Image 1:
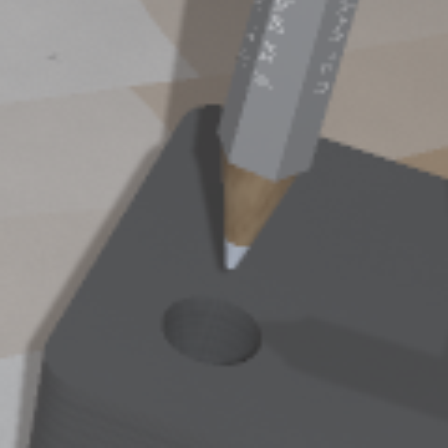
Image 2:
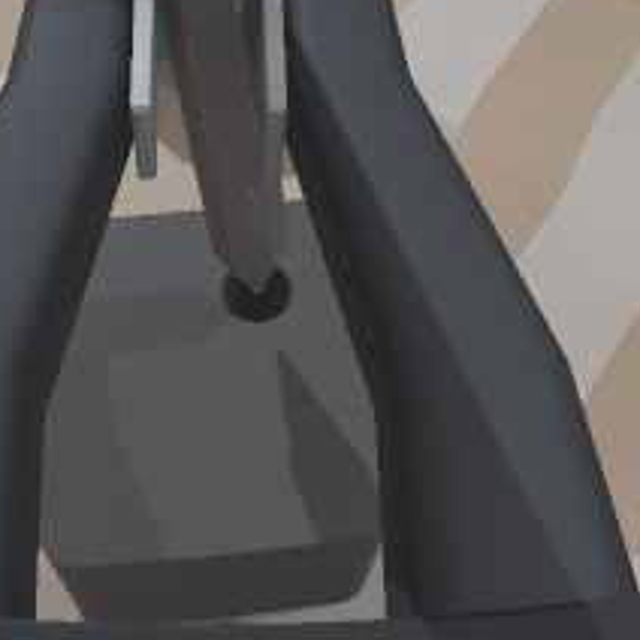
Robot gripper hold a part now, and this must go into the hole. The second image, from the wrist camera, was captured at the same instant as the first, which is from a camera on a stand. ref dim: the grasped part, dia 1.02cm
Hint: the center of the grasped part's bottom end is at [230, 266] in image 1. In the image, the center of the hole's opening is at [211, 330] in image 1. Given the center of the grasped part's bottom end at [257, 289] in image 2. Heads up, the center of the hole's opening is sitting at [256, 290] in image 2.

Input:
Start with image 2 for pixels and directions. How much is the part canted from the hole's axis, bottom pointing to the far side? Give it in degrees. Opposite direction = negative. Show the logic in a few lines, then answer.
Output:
If it were straight, the part would be seen about 27° from end-on
It's seen about 25° from end-on
Its tail end leans 27 - 25 = 2° to the near side, so its bottom points to the far side
Final answer: 2
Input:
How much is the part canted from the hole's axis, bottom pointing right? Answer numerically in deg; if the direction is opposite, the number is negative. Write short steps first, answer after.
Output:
Bottom at [257, 289]
50 mm back along its center line: [227, 103]
If it were straight, that would be at [261, 89]
The difference has a component of 33.9 px left
At about 9.01 px/mm, that's 33.9 / 9.01 = 3.8 mm
Its tail end leans asin(3.8 / 50) = 4° that way, so its bottom points right
Final answer: 4
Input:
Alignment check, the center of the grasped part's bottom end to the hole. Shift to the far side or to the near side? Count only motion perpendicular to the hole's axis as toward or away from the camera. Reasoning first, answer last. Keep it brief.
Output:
Image 2: bottom at [257, 289], hole at [256, 290]
Image 1: bottom at [230, 266], hole at [211, 330]
Let g be the gap along the axis, d the offset away from image 2's camera, and s the offset to the right in image 2
s ≈ 0.2 mm
In image 2 it looks 0.2 mm out along the axis: 0.45 g + 0.9 d = 0.2
In image 1 it looks 6.5 mm out along the axis: 0.8 g - 0.57 d + 0.19 s = 6.5
Solving: g = 6.1 mm, d = -2.8 mm
Final answer: Far side
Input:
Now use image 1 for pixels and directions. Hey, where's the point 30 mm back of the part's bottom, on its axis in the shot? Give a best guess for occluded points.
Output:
[300, 19]
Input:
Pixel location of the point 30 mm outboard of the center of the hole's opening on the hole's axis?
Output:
[256, 80]
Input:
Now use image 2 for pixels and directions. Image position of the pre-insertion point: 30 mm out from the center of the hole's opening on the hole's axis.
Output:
[258, 188]
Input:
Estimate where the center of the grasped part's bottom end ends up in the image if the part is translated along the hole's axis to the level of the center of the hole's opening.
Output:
[257, 307]
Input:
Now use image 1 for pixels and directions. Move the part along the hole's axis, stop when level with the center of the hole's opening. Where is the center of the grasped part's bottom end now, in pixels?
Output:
[221, 315]
